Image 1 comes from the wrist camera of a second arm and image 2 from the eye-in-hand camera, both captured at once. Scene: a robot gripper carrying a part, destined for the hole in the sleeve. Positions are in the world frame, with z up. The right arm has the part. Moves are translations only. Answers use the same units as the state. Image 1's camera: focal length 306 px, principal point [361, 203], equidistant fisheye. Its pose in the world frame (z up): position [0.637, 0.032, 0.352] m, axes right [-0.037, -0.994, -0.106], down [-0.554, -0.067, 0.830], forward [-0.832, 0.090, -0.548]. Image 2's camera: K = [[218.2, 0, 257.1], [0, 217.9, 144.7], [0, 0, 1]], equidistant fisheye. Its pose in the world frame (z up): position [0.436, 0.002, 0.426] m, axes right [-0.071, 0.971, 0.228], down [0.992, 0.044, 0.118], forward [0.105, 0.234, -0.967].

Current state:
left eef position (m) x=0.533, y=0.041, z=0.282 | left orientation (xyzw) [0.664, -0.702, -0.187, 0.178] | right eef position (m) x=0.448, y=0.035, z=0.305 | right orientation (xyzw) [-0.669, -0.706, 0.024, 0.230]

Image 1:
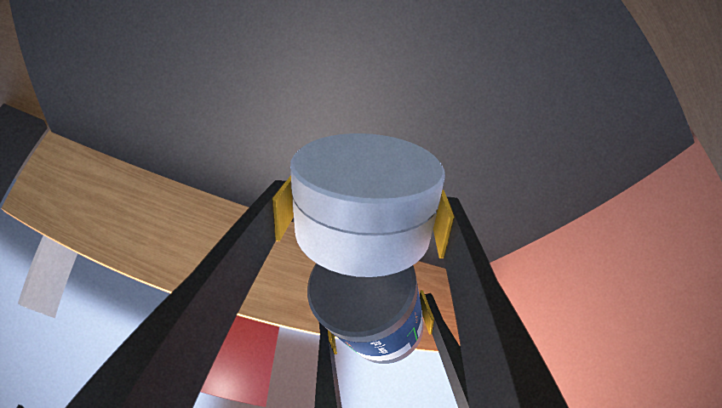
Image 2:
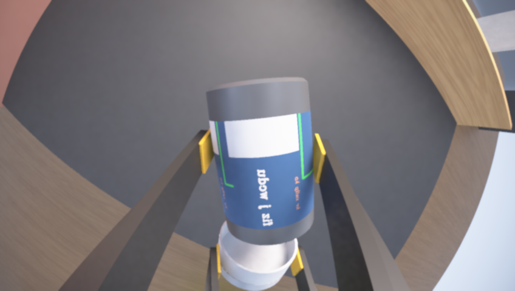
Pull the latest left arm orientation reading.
[0.664, -0.702, -0.187, 0.178]
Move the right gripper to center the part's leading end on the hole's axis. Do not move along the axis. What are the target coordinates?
x=0.446, y=0.035, z=0.300
